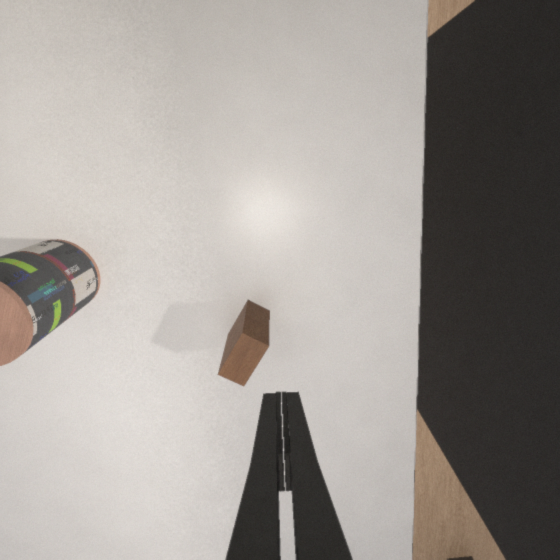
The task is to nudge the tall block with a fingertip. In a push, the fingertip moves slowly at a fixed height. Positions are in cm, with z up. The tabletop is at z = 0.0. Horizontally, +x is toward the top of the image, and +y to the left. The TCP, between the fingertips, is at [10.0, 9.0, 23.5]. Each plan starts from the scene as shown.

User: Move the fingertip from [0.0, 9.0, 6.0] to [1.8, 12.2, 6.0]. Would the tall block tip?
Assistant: Yes

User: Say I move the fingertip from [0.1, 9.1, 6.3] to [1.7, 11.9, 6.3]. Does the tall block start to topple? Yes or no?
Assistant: Yes
